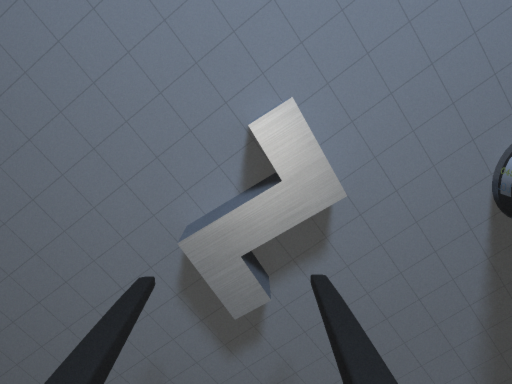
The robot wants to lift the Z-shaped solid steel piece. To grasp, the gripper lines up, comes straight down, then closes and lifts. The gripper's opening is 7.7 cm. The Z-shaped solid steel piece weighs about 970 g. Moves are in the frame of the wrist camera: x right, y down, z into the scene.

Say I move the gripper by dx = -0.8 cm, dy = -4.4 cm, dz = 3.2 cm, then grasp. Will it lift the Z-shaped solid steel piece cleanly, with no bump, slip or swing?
No.

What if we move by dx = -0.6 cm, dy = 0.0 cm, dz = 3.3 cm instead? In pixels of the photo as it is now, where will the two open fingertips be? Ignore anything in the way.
[163, 264] and [290, 262]

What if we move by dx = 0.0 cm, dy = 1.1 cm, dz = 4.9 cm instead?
[180, 275] and [296, 273]

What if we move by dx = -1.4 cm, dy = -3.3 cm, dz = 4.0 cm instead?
[153, 208] and [276, 207]
